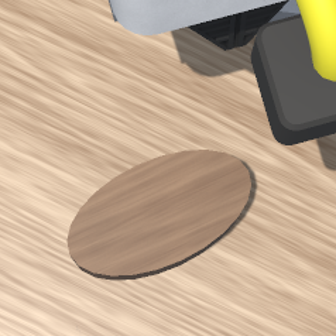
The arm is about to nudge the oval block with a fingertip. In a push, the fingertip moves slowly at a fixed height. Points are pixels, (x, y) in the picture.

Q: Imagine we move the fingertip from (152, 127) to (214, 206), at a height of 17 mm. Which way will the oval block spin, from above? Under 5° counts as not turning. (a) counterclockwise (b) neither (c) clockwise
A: c
